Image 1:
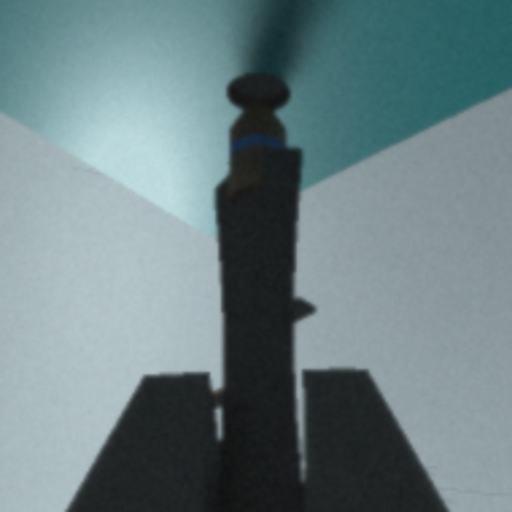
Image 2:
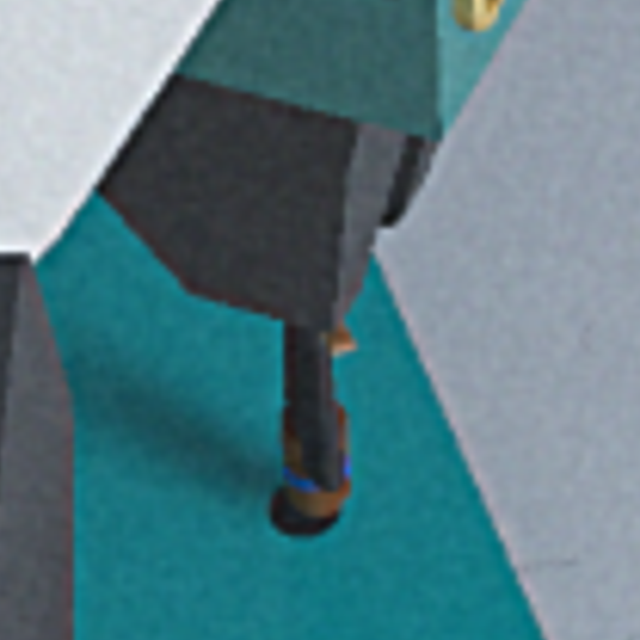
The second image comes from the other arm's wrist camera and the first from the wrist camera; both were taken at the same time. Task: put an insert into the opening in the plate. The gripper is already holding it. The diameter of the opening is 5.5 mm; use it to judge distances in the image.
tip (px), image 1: (257, 117)
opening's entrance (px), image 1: (258, 93)
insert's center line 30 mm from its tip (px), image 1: (258, 432)
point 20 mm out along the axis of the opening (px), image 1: (245, 293)
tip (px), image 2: (319, 501)
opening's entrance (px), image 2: (304, 509)
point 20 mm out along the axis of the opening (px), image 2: (288, 332)
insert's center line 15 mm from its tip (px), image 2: (308, 360)
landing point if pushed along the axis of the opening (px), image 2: (320, 515)
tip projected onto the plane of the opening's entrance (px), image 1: (258, 103)
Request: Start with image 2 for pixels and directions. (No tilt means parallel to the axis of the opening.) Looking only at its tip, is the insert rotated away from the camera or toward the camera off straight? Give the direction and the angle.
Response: Toward the camera, 3°
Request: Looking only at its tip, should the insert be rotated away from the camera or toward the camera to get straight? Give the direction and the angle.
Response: Away from the camera, 3°
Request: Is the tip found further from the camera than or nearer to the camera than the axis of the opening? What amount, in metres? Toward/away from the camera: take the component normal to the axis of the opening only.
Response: nearer, 0.001 m
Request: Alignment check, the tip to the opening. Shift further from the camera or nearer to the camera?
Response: further
